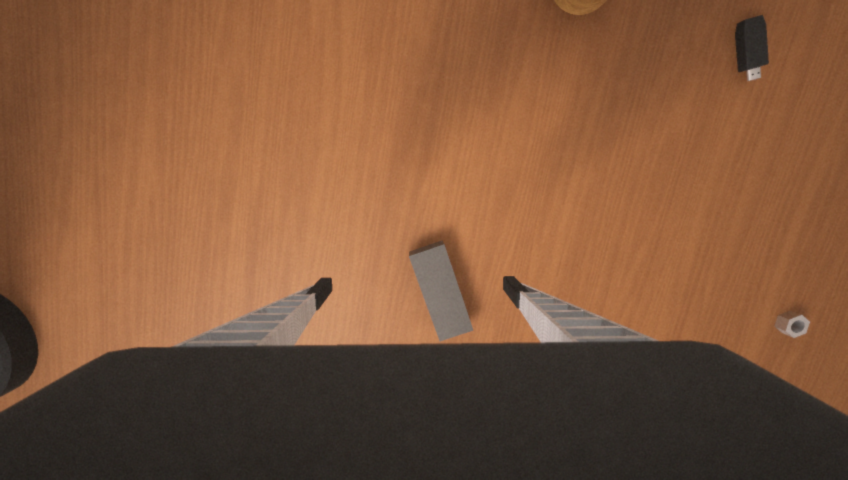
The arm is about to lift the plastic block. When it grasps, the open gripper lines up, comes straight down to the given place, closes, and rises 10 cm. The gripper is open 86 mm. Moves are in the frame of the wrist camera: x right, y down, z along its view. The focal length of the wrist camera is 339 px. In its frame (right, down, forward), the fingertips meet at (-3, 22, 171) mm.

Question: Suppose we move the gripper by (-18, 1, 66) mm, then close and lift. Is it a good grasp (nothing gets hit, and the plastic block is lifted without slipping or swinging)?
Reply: No

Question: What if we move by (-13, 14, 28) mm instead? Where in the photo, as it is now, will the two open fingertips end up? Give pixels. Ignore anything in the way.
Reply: (323, 301) and (469, 300)

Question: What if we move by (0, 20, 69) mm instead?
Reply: (358, 300) and (480, 299)

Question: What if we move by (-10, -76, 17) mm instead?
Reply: (322, 142) and (477, 142)

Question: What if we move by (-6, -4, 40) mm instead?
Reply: (340, 270) and (478, 269)

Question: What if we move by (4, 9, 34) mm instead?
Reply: (354, 291) and (495, 290)

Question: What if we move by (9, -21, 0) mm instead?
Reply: (350, 243) and (520, 242)

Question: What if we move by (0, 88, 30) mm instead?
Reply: (346, 426) and (490, 424)

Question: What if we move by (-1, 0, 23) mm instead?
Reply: (341, 279) and (491, 277)
